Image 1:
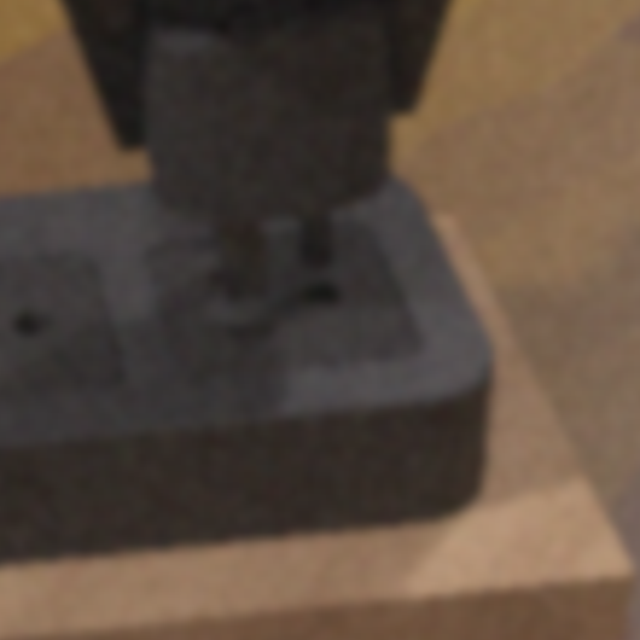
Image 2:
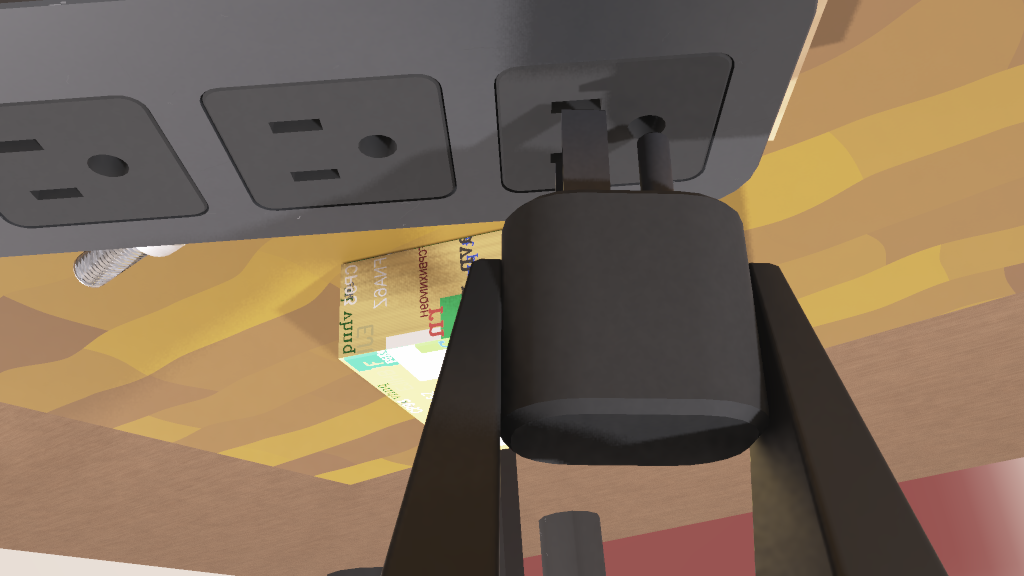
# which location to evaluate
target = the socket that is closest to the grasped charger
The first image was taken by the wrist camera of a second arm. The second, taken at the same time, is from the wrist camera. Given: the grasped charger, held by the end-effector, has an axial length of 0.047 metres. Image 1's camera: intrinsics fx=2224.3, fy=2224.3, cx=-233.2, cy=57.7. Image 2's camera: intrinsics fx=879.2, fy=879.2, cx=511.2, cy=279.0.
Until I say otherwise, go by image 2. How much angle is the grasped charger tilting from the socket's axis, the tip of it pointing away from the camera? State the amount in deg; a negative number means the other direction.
0.8

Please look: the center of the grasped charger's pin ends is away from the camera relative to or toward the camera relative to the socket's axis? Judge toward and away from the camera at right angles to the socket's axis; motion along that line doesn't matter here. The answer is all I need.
toward

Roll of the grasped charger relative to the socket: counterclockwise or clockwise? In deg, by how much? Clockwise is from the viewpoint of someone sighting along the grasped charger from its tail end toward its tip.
clockwise, 3.2°

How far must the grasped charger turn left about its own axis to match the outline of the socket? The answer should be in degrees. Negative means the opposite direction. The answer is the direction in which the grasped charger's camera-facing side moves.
3.2

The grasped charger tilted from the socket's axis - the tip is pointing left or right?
right

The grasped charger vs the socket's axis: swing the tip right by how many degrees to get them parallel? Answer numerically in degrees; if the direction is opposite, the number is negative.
-3.9

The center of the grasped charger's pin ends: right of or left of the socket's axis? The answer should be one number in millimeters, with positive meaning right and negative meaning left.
0.6
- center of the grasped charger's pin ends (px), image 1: [276, 266]
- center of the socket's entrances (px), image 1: [279, 297]
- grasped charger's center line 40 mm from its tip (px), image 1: [258, 29]
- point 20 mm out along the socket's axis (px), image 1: [280, 183]
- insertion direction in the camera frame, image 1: [0.11, 0.85, 0.52]
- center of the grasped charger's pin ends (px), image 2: [613, 138]
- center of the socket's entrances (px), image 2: [608, 130]
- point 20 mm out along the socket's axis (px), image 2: [624, 242]
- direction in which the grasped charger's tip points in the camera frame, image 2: [0.00, -0.88, 0.47]
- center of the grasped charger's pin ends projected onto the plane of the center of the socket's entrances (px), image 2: [610, 119]
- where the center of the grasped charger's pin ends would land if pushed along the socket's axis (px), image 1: [276, 286]
